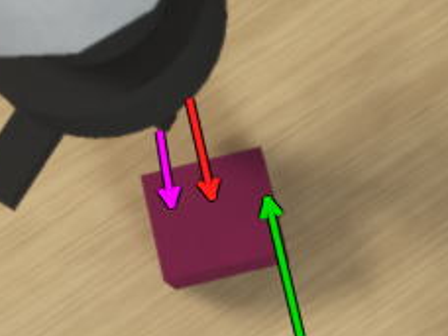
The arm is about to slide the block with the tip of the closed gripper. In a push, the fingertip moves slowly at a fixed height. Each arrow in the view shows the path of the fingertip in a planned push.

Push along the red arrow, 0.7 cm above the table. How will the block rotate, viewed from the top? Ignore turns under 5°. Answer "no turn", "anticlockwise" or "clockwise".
no turn
